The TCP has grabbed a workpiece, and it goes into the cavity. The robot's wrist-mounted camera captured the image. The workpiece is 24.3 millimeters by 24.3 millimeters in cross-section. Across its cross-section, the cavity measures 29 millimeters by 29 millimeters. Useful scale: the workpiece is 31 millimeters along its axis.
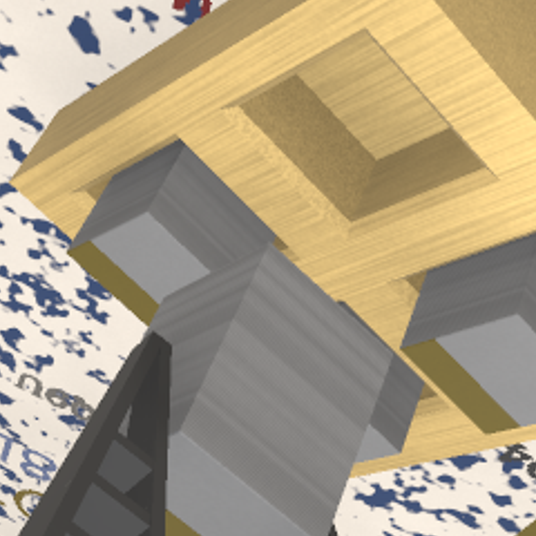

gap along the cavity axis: 36 mm
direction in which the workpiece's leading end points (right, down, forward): [0.36, -0.70, 0.61]
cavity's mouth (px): (354, 144)
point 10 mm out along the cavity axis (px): (335, 186)
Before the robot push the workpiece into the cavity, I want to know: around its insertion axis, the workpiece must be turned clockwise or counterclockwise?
Clockwise
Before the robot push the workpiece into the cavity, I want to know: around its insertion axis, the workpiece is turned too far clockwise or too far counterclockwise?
Too far counterclockwise
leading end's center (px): (276, 323)
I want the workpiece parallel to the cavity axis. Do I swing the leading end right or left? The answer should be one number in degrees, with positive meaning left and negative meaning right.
0
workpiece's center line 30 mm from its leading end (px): (197, 498)
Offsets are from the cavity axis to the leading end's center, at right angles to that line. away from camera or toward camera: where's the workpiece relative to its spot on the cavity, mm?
away from camera, 2 mm
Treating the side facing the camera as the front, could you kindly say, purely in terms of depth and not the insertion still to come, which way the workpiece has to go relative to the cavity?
Toward the front
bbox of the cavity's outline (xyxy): [233, 42, 482, 230]
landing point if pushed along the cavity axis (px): (352, 153)
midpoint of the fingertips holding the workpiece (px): (225, 409)
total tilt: 0°
